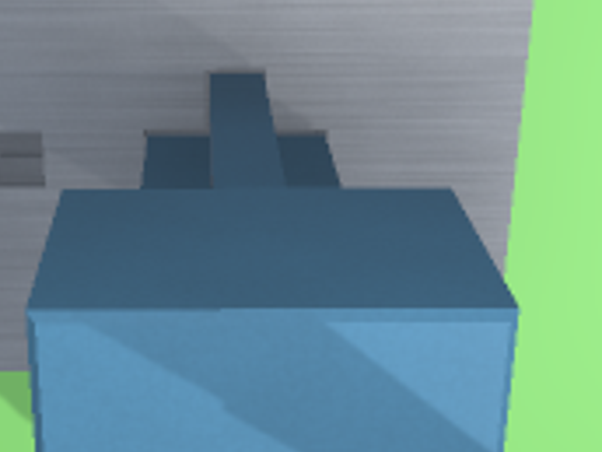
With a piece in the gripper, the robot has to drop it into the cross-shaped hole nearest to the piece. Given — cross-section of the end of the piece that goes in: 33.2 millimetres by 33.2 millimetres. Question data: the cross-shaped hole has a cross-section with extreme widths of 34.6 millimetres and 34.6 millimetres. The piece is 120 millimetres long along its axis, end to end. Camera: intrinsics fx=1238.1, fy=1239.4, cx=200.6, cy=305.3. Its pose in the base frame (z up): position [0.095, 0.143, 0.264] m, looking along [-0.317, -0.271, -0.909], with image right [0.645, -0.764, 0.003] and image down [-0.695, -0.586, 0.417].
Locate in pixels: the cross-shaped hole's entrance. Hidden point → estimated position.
(235, 158)
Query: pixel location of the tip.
(235, 159)
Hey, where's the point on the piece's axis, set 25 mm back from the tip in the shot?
(239, 203)
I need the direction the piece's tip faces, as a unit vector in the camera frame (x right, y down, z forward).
[0.00, -0.41, 0.91]
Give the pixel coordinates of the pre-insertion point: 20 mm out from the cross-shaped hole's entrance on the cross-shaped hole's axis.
(238, 193)
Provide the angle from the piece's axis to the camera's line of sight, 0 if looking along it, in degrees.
18°
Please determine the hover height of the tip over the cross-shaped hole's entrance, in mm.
2.2 mm
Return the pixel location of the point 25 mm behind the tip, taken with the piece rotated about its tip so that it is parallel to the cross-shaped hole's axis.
(240, 204)
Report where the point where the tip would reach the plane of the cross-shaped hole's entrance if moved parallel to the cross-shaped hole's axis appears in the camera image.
(235, 155)
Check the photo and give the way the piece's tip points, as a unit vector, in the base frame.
[0.00, 0.00, -1.00]
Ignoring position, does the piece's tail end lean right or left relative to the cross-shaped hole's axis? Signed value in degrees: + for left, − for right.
0
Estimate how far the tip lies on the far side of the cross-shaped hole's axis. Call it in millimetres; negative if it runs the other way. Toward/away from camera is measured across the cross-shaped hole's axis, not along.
-0.6
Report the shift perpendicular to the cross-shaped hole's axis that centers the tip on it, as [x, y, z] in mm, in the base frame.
[-0.5, -0.4, 0.0]
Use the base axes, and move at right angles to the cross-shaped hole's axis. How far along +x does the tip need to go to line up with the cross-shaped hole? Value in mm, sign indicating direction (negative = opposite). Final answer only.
-0.5
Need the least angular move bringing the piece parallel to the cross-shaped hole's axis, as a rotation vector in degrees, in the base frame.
[0, 0, 0]
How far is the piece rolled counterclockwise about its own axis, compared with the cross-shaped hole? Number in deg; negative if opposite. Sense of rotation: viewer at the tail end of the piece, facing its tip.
0
